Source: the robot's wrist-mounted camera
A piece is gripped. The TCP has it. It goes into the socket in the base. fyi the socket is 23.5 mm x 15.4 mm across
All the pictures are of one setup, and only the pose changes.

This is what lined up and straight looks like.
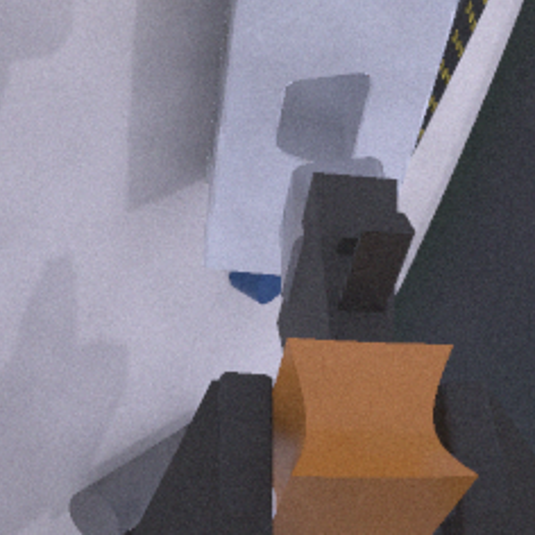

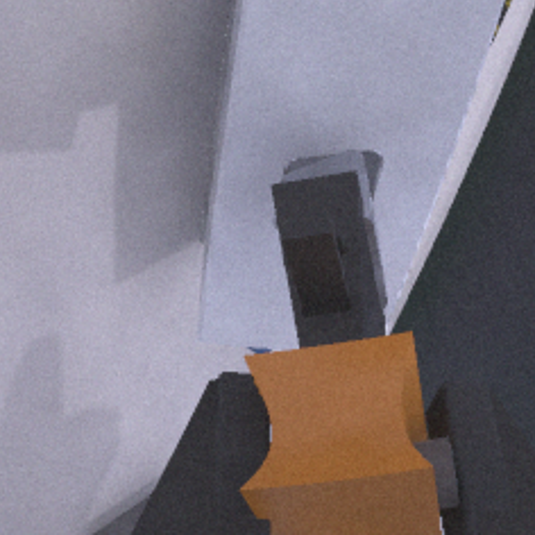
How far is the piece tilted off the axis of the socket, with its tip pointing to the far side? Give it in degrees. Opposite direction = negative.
0

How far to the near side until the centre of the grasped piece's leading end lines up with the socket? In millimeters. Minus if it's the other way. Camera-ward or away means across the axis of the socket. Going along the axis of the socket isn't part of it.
-2

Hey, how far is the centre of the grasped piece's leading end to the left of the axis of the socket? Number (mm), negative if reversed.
-1

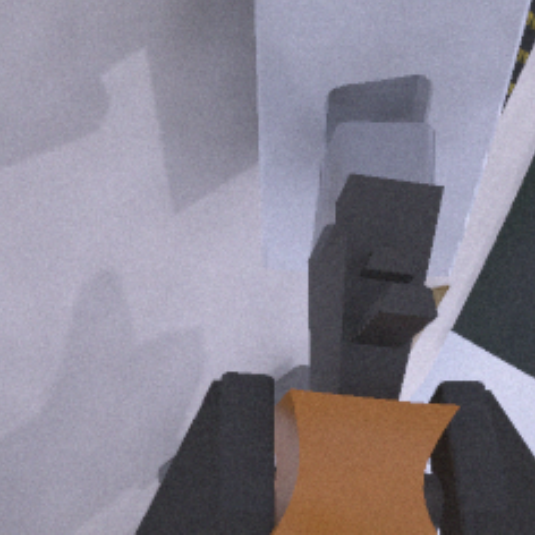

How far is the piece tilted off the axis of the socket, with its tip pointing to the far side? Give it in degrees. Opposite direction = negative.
-12

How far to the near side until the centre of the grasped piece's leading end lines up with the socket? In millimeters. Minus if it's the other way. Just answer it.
0

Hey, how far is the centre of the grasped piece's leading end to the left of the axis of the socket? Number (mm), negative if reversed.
0
